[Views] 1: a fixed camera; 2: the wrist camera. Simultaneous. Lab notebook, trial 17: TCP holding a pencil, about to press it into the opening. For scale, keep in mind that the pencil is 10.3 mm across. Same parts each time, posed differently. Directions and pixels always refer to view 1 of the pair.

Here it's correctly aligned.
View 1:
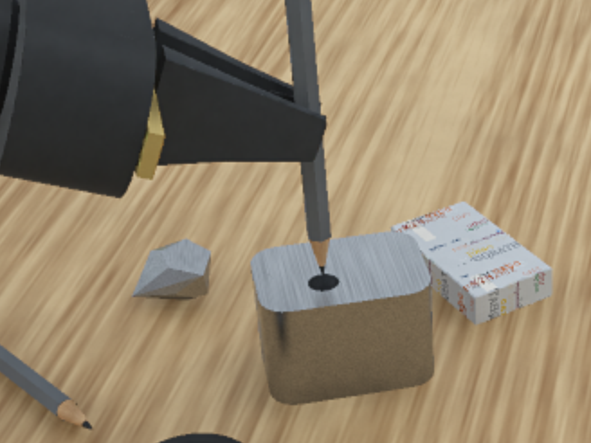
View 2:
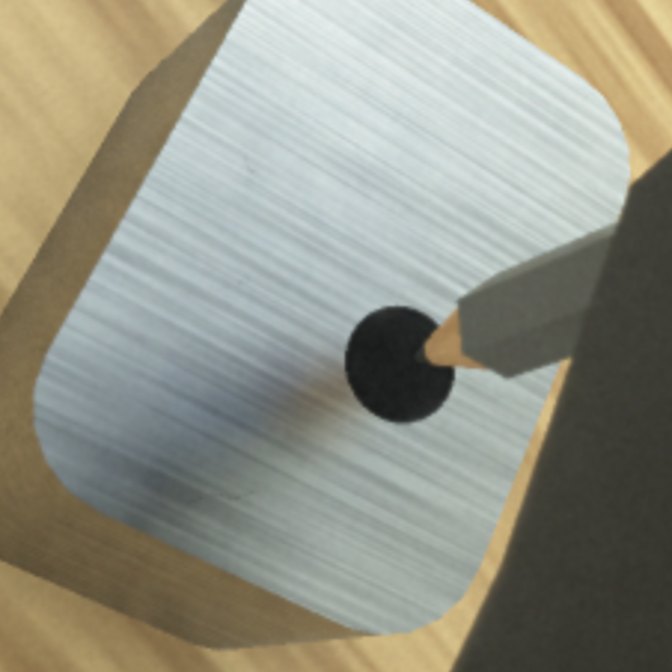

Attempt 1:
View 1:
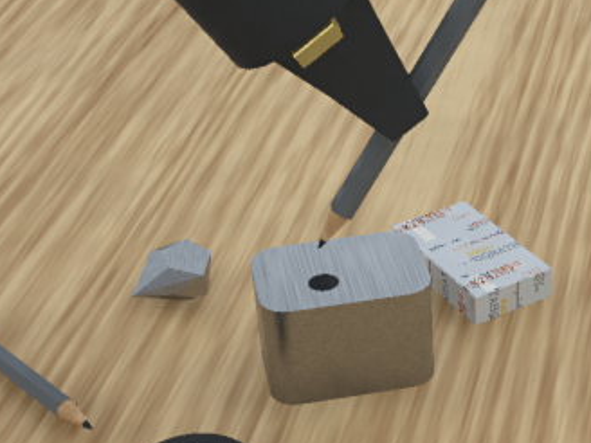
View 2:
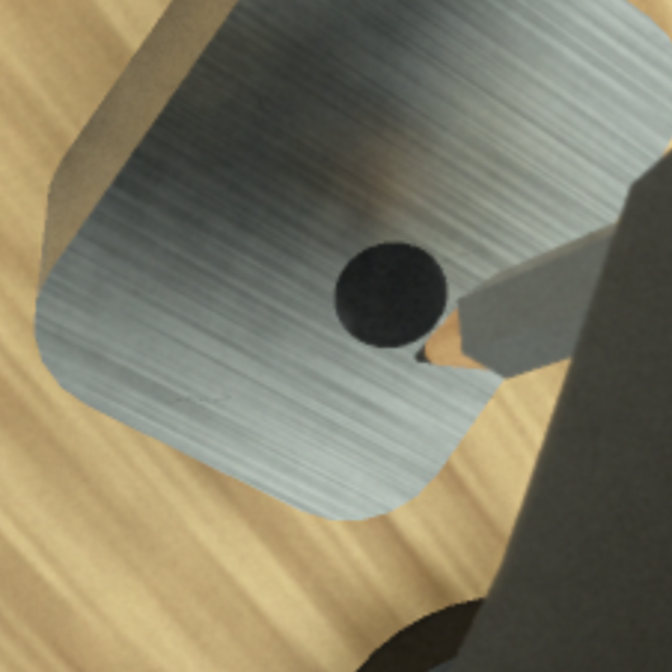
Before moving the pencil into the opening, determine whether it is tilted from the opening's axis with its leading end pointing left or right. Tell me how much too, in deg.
Left, 34 degrees
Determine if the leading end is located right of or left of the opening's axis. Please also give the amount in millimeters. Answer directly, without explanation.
Left, 0.6 mm
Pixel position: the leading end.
[318, 248]
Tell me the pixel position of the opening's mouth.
[323, 282]
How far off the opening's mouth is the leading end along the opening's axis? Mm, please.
16.9 mm

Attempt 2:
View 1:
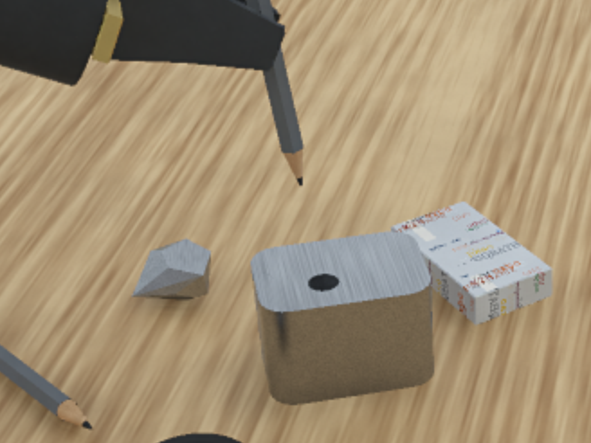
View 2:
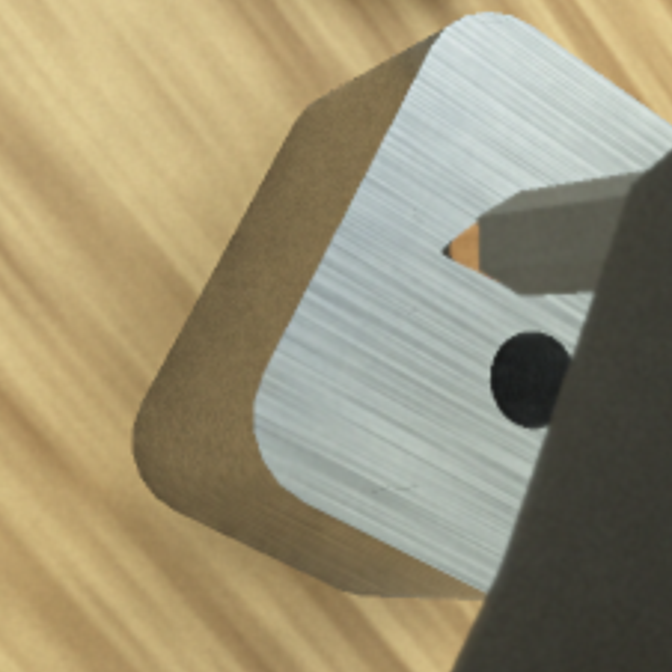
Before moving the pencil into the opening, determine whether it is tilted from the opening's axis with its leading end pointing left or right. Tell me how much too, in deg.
Right, 7 degrees
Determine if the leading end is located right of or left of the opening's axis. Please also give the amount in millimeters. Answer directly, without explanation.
Left, 5.3 mm
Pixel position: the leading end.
[301, 185]
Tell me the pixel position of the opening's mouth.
[323, 282]
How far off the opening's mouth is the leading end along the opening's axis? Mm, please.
29.1 mm

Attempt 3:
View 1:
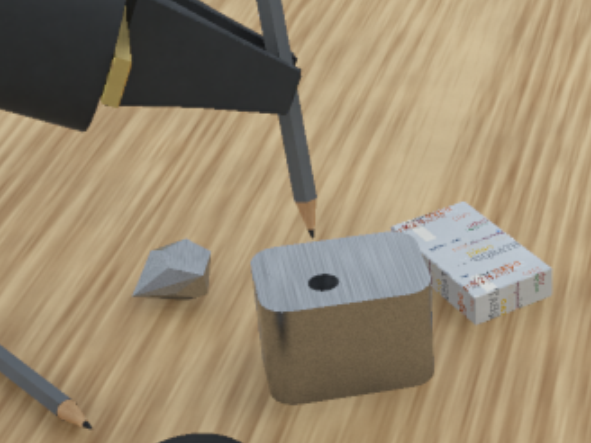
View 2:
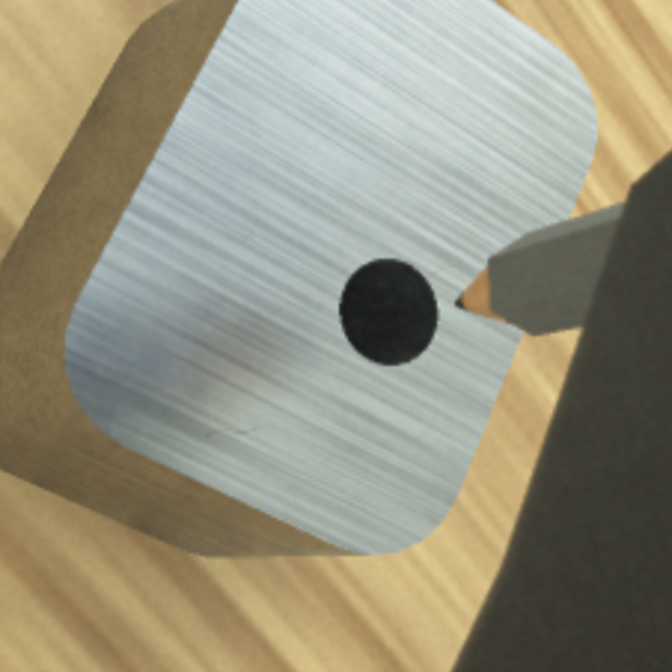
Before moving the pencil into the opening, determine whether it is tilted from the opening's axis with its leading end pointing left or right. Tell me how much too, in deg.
Right, 5 degrees
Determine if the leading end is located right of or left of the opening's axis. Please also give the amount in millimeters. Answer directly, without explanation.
Left, 2.6 mm
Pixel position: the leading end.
[312, 238]
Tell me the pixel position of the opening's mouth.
[323, 282]
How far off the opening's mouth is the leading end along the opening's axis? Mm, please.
20.4 mm

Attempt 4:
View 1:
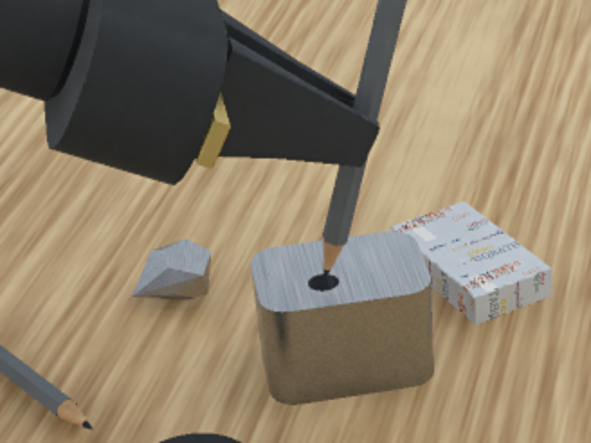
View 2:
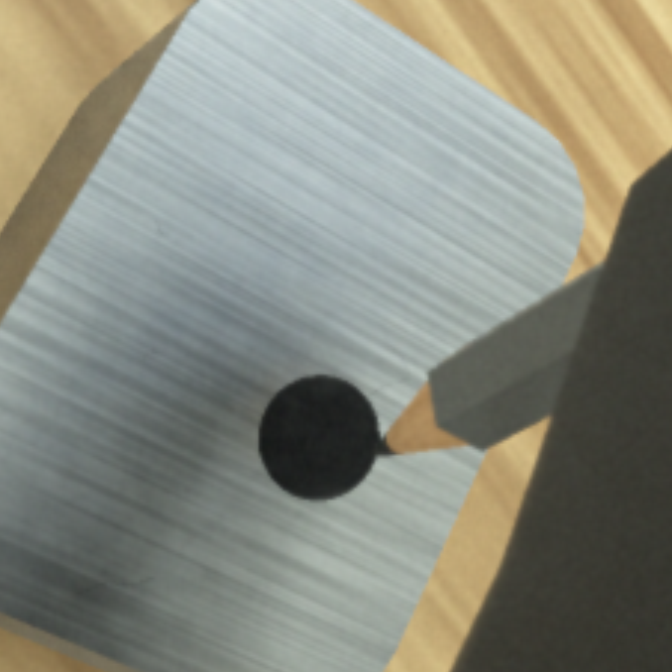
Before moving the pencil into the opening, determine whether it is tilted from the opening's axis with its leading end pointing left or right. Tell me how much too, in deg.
Left, 16 degrees
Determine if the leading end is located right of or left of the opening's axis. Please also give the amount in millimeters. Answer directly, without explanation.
Right, 0.9 mm
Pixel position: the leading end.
[325, 277]
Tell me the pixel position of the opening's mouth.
[323, 282]
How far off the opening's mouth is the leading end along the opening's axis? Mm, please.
5.0 mm
